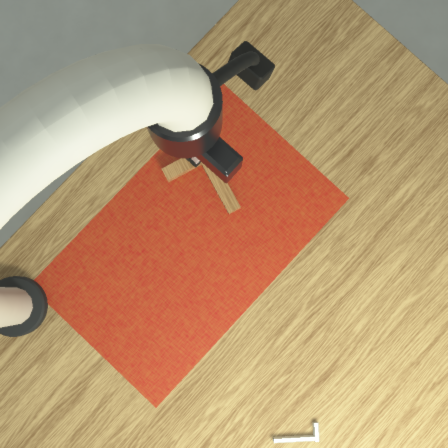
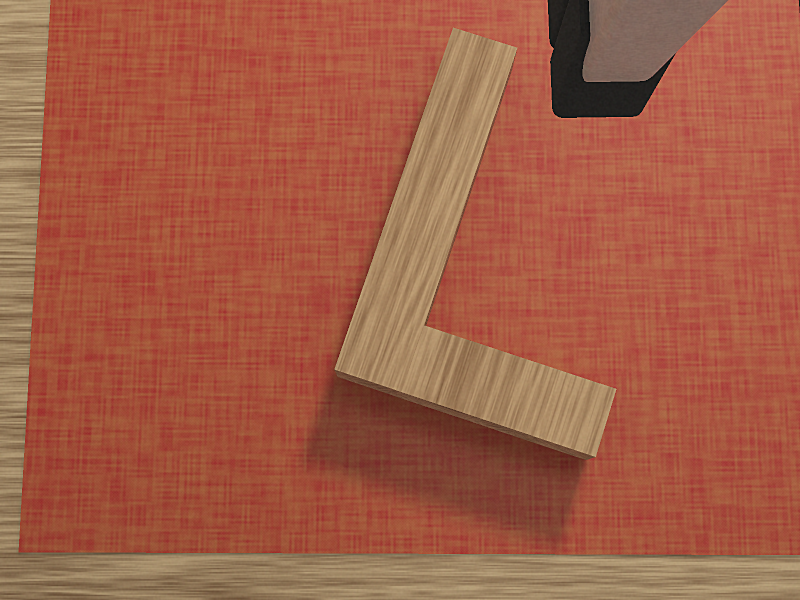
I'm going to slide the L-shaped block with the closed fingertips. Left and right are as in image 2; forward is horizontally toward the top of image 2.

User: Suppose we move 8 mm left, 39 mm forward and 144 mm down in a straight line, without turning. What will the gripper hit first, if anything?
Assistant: Nothing
